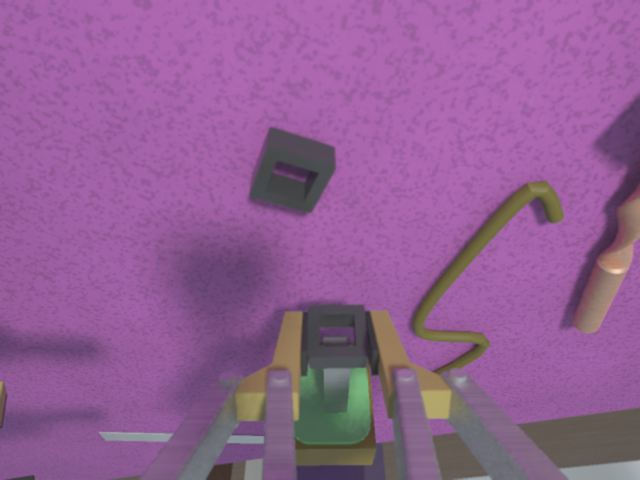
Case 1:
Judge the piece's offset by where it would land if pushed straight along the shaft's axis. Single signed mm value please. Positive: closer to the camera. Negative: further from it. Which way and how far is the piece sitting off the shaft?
-1.4

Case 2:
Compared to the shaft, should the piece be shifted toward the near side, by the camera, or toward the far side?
Toward the near side, 1.4 mm.

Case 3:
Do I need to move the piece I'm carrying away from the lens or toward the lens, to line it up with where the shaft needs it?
I need to move it toward the lens.
